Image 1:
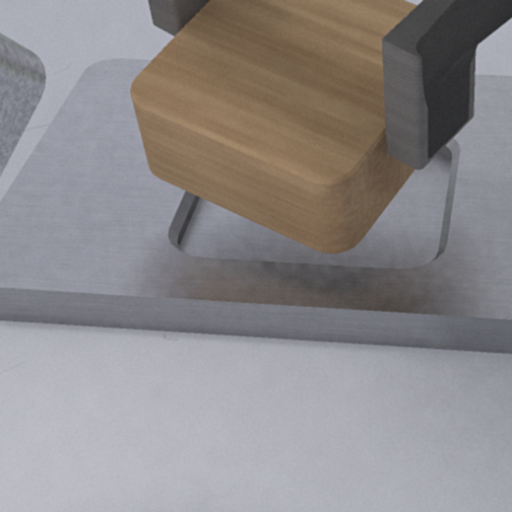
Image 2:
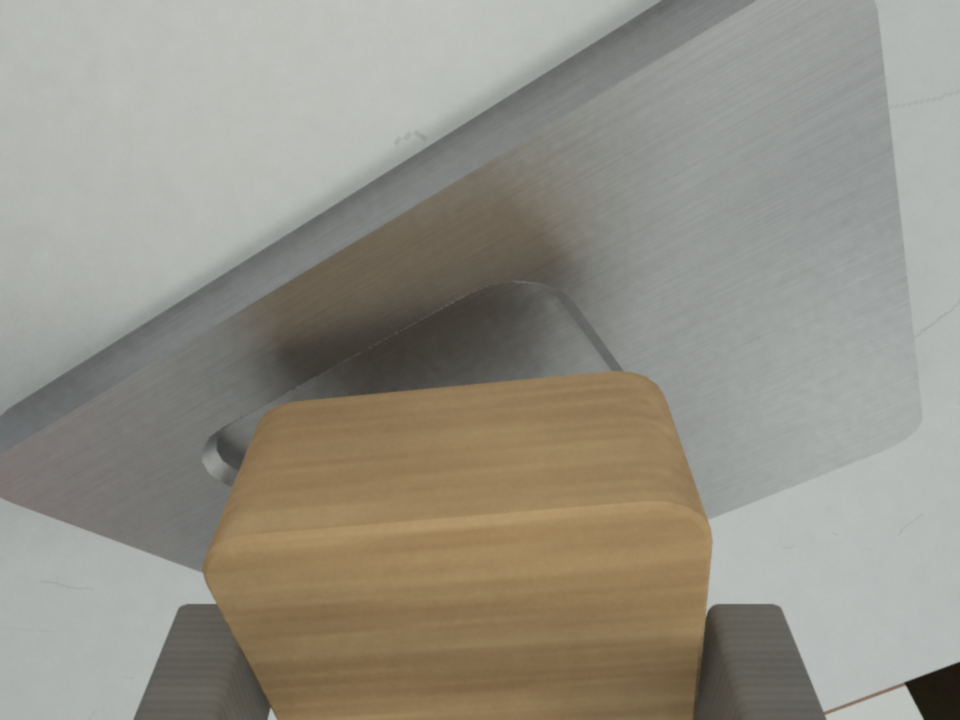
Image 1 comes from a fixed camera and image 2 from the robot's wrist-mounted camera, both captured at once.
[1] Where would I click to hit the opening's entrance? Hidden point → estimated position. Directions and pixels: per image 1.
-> [320, 187]
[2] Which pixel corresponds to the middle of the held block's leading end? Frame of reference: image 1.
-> [304, 134]
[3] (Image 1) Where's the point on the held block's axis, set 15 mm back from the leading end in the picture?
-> [299, 89]
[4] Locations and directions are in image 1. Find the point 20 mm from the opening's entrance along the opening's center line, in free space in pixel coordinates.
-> [317, 115]
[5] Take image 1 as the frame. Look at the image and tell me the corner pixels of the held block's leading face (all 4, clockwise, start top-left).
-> [271, 23], [465, 101], [343, 261], [140, 168]
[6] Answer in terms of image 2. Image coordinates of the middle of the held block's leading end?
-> [477, 529]
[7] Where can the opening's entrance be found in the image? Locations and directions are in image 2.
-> [456, 456]
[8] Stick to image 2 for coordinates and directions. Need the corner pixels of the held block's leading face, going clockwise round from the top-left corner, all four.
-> [249, 407], [662, 367], [654, 625], [342, 647]
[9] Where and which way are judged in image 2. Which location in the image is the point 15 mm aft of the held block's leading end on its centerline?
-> [476, 612]
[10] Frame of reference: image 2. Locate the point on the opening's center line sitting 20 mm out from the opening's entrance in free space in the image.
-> [475, 563]
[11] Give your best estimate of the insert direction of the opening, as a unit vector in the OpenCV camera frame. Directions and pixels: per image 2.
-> [-0.17, -0.75, 0.64]
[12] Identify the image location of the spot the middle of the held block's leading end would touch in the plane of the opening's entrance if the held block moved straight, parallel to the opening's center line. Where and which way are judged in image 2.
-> [460, 443]
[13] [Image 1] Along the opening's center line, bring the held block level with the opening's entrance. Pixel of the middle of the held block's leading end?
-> [307, 193]
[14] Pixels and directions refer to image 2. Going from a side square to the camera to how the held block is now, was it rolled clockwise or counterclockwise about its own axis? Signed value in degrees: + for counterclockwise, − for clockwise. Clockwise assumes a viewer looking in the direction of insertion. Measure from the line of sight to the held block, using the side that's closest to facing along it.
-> 7.1
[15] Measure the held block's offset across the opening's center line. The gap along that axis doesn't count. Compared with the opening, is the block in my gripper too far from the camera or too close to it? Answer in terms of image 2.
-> It's too close to the camera.
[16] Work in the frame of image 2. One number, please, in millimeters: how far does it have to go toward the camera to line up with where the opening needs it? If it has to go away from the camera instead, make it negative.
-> -3.9 mm
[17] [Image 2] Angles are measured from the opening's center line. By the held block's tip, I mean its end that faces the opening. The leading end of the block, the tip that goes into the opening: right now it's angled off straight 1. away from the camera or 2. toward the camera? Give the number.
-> 1
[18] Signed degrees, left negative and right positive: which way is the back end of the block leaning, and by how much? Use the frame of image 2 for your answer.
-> -8.3°
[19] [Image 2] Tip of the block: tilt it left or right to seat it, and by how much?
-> Left by 8.3°
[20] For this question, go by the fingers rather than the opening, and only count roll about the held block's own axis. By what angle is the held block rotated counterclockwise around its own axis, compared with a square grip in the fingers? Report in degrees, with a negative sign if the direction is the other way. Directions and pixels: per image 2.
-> 6.8
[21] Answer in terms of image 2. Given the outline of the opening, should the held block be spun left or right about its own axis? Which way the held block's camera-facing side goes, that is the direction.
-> Left
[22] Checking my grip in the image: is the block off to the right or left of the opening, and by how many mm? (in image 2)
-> Right, 1.2 mm
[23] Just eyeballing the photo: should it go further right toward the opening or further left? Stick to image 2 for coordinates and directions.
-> It should go further left.
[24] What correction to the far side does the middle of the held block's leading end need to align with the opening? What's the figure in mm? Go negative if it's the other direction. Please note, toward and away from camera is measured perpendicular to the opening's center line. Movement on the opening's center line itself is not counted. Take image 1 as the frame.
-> 2.5
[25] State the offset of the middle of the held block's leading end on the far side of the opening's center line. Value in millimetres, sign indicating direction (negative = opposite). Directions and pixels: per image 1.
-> -2.5
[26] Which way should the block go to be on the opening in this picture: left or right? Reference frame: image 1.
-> right
